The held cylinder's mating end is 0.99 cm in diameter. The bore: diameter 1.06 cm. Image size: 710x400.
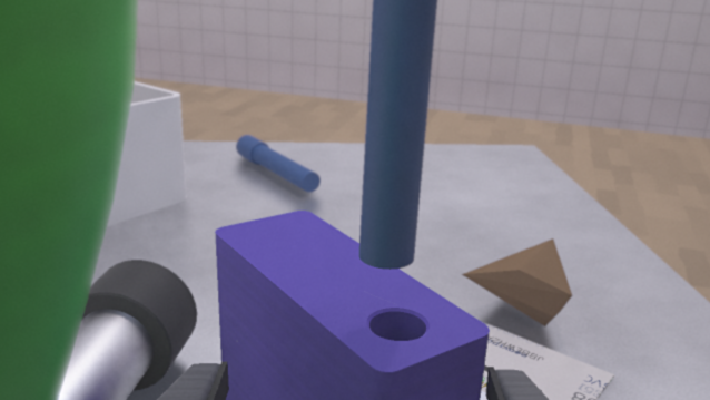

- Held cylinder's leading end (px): [386, 256]
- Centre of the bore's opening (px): [398, 323]
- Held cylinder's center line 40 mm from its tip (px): [403, 23]
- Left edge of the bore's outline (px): [369, 321]
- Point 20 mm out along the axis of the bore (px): [405, 224]
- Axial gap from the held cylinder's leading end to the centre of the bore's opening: 13 mm
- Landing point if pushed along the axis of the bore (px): [382, 320]
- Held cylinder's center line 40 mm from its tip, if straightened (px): [401, 23]

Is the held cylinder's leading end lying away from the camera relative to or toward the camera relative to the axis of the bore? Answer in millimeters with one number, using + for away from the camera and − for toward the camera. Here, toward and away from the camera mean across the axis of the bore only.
1

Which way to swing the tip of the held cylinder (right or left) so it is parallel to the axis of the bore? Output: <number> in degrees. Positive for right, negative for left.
1

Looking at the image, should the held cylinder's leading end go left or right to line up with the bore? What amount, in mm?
Right, 3 mm

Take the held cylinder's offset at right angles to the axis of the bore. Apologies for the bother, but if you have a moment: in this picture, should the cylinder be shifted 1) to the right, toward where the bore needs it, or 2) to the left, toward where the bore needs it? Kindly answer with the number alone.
1
